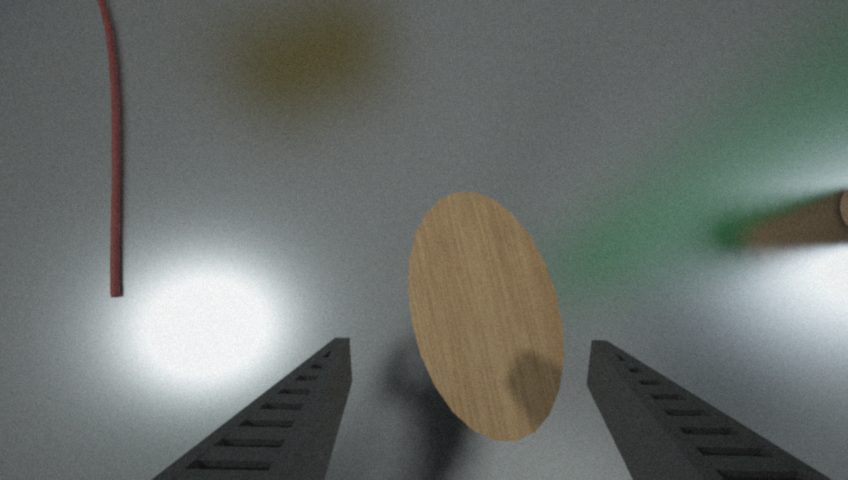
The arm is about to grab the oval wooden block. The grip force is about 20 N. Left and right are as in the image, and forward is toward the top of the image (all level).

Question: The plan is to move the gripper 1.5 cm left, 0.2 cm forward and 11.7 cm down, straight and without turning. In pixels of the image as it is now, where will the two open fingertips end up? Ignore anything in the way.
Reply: [365, 348] and [491, 350]

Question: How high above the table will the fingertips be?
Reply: -1.9 cm

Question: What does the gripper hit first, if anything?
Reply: The oval wooden block

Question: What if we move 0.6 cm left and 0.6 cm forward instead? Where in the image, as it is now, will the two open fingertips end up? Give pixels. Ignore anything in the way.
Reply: [331, 341] and [566, 344]

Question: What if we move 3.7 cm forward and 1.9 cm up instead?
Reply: [343, 230] and [600, 231]

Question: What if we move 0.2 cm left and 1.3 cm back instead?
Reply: [341, 404] and [585, 408]

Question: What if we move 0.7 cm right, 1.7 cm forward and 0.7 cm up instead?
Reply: [371, 302] and [615, 304]
